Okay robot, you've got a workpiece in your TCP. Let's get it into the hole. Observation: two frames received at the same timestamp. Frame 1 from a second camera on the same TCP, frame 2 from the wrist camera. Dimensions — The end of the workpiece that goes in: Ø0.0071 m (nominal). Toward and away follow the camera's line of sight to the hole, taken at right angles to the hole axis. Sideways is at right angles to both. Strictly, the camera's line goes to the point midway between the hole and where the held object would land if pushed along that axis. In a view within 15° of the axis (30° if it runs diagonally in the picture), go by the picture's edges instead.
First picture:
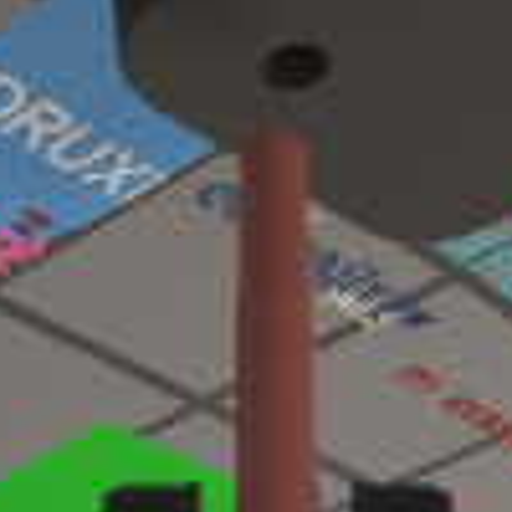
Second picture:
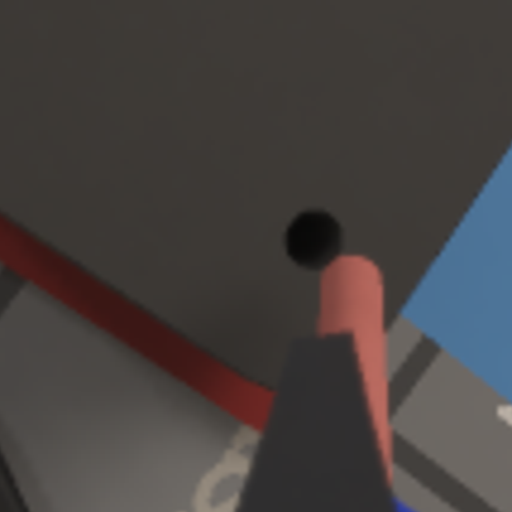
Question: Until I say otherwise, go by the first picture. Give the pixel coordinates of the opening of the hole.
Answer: [295, 67]

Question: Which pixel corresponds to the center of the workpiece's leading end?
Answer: [272, 157]

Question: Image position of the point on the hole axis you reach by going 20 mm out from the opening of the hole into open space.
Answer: [319, 220]

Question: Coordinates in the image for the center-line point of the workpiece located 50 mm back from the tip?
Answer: [276, 489]

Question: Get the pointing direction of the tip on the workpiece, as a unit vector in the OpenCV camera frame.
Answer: [0.00, -0.68, 0.73]

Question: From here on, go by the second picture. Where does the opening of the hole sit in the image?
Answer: [314, 239]

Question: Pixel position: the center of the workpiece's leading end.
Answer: [351, 282]

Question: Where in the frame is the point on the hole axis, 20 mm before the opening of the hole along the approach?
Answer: [365, 262]

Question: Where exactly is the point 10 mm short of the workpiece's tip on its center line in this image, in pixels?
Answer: [351, 312]

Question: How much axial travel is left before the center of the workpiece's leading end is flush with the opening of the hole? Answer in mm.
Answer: 11 mm

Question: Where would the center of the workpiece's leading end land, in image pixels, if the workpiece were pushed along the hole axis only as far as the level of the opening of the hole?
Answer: [322, 268]

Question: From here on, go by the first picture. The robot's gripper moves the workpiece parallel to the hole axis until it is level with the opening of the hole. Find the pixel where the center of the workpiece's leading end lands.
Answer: [260, 73]

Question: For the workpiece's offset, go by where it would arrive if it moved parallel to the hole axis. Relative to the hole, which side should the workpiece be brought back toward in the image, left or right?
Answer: Right

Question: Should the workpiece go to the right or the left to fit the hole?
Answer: It should go to the right.

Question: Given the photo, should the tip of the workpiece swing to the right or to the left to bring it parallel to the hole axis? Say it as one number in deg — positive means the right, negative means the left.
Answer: -4

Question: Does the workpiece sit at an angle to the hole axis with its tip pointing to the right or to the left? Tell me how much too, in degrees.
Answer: right, 4 degrees

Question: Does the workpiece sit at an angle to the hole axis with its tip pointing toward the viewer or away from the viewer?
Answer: away

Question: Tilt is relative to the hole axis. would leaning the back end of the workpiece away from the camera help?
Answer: yes
